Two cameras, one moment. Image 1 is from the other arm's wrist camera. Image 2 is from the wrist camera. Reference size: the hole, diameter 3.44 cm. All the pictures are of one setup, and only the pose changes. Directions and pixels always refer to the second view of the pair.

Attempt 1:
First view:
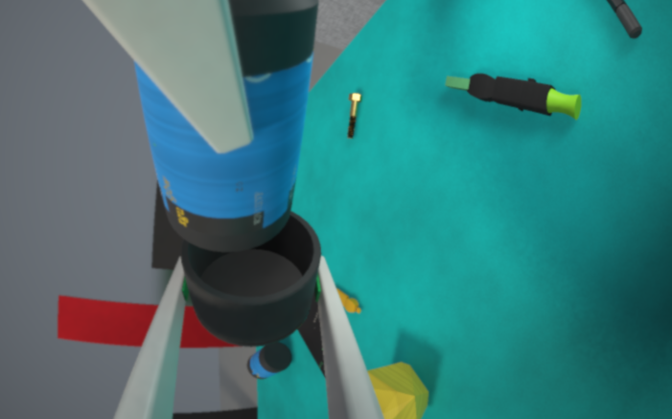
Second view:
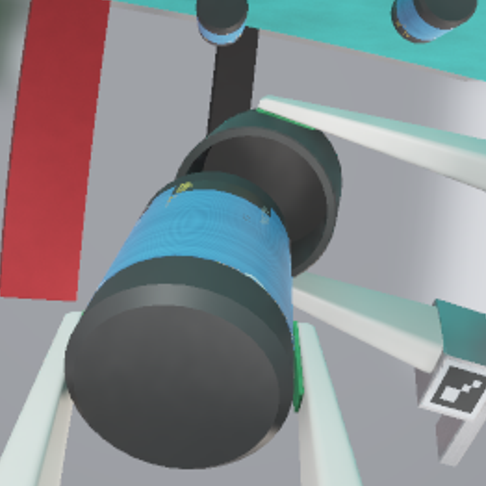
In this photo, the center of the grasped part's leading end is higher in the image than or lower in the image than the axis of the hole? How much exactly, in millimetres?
Lower, 4.2 mm
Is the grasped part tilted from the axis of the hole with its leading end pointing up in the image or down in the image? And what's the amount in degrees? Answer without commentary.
Up, 1°
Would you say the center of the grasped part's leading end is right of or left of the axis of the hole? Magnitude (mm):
Left, 6.2 mm
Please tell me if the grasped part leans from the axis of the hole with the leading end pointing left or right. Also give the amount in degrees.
Left, 9°
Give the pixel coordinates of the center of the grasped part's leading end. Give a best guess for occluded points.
[213, 241]
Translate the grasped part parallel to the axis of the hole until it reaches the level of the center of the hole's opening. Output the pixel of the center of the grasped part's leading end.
[224, 224]
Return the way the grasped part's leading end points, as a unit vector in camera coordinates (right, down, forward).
[0.11, -0.24, 0.96]
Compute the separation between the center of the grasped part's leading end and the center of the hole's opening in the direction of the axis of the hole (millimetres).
10.4 mm

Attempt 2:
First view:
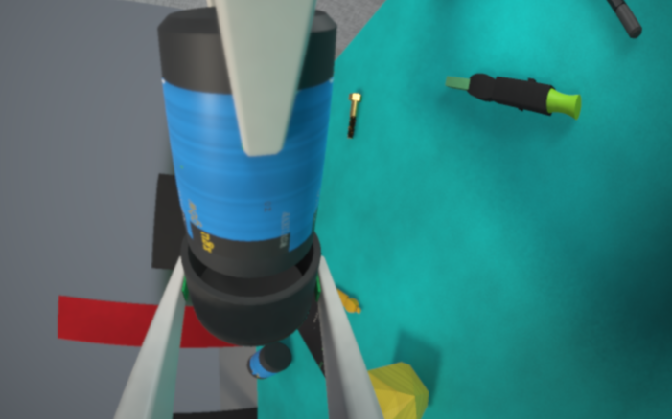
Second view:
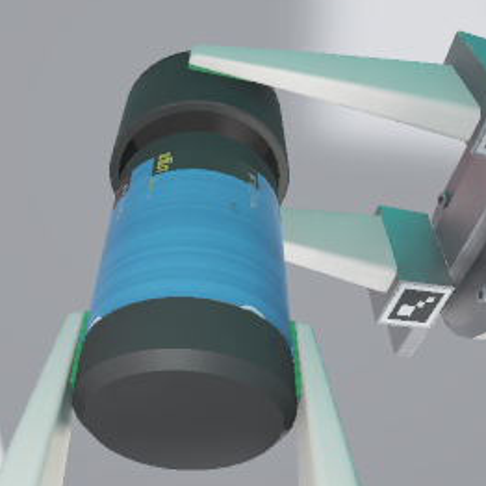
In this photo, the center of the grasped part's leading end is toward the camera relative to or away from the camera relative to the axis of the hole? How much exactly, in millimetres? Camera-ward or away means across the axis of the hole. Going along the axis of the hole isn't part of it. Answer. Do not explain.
0.0 mm
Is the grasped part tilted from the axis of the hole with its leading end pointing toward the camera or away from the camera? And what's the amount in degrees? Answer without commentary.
0°
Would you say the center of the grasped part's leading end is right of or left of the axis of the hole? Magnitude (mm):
0.0 mm
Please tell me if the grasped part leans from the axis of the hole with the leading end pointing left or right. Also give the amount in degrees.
0°
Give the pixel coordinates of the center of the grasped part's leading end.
[198, 193]
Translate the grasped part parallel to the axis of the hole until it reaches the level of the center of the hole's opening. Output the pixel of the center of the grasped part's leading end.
[198, 180]
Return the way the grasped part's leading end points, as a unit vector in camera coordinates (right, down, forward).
[0.03, -0.55, 0.83]
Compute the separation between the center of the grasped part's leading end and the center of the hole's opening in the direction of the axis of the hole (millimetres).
4.5 mm
